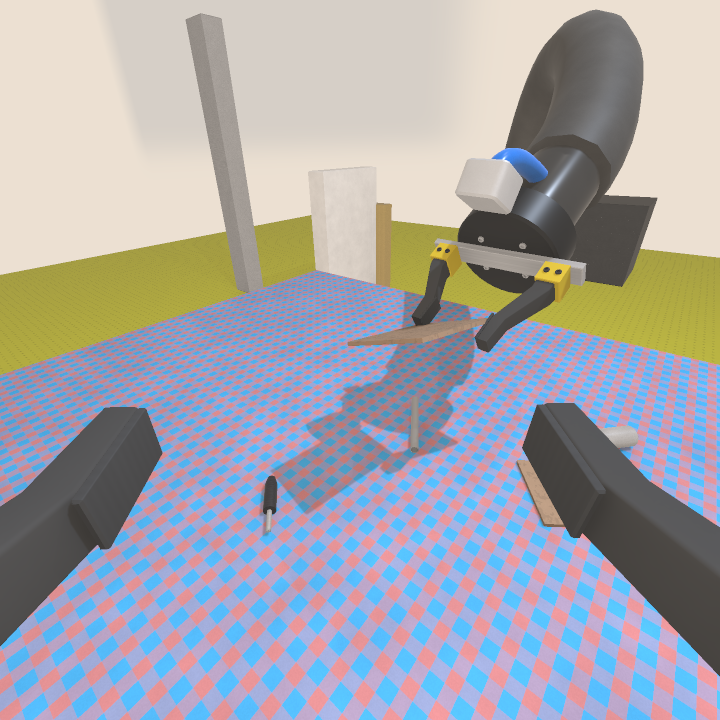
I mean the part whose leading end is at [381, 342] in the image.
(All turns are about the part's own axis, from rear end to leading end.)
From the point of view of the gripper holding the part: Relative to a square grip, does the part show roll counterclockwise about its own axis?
No

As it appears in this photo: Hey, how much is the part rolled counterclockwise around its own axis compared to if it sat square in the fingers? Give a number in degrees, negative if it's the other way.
21

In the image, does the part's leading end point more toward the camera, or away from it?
Toward
